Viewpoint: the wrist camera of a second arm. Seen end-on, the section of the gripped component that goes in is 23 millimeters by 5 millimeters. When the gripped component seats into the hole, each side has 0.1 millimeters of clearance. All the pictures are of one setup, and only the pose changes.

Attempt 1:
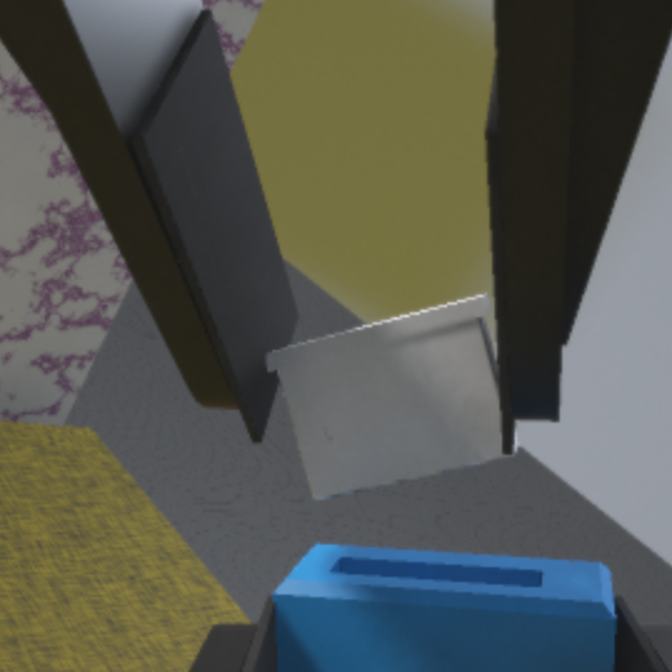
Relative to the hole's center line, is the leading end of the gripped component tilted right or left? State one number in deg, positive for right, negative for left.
15
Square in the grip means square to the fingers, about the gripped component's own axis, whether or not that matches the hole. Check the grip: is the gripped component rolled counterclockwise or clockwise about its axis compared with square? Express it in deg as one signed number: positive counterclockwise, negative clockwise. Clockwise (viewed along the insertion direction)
0
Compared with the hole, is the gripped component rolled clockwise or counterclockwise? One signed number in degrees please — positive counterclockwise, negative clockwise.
0
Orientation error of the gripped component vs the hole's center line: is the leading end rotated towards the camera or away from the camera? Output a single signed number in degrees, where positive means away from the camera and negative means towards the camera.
-3
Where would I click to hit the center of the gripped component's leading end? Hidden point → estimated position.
(416, 474)

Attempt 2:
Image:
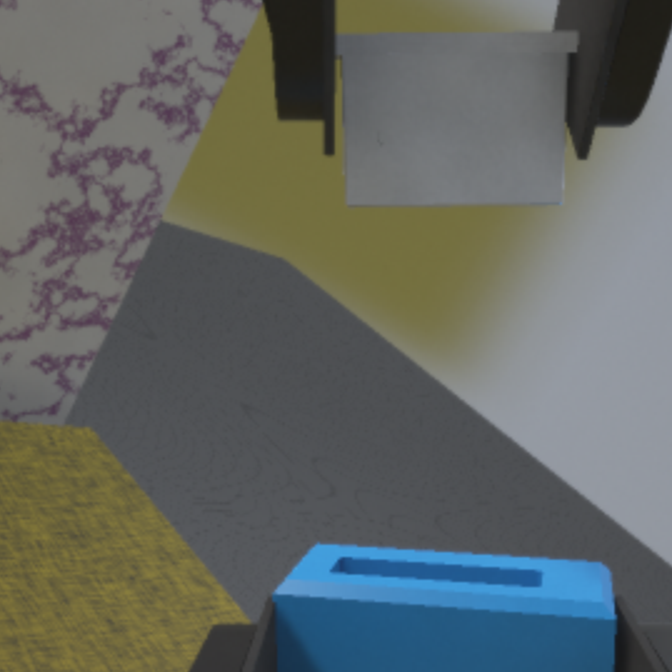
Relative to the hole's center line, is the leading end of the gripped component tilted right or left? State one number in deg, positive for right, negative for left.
1
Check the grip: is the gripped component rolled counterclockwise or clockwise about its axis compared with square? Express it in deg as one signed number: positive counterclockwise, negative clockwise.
-3
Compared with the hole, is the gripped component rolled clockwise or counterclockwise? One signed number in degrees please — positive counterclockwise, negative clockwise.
12
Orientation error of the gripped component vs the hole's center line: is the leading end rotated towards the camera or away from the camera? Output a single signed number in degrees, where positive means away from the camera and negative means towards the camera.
6
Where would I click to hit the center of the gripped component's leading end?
(452, 205)
